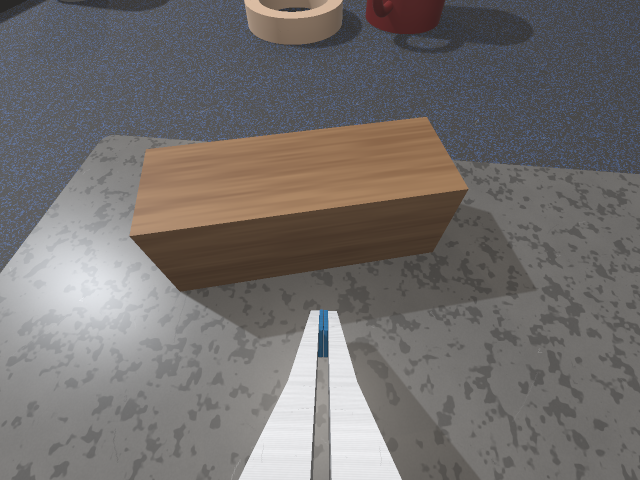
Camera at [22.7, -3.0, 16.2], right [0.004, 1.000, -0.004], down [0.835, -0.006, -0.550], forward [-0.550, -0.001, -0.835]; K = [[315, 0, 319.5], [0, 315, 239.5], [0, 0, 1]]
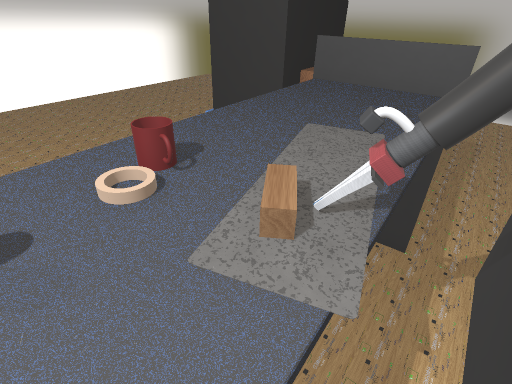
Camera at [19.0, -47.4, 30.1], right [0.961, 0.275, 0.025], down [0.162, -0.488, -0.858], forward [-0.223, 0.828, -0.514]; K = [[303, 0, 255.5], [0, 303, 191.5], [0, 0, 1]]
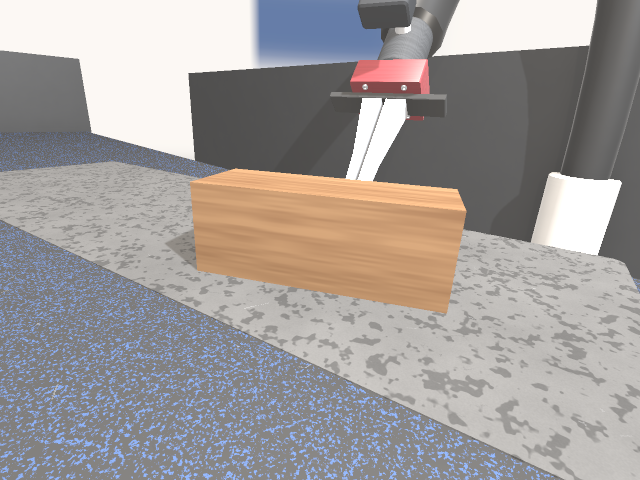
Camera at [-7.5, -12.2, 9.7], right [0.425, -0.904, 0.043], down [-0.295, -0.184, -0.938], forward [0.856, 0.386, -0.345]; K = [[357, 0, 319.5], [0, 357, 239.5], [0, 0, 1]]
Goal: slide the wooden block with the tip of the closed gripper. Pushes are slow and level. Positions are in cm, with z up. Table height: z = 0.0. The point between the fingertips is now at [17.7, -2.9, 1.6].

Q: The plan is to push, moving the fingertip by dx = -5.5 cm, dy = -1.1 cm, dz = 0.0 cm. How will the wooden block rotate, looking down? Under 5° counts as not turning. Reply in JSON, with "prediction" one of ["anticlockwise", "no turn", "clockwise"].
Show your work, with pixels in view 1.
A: The push goes from [323, 321] to [303, 227].
In view 1, it goes mostly up.
The center of mass is at [302, 205]. Projected to the push's height, it's at [303, 218].
The push's line passes through the center of mass.
Pushing up, through the center of mass, slides it with almost no turn.
Answer: {"prediction": "no turn"}

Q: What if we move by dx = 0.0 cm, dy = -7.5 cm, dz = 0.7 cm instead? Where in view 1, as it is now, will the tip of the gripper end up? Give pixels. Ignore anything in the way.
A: [159, 317]
